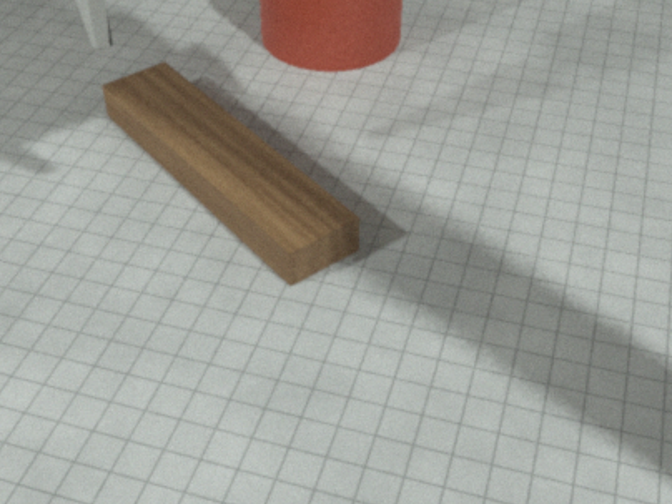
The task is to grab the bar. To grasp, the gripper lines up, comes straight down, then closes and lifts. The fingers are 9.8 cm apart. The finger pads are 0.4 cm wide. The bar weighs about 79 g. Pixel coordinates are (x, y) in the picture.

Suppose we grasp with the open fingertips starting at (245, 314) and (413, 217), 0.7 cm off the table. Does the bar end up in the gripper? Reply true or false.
false
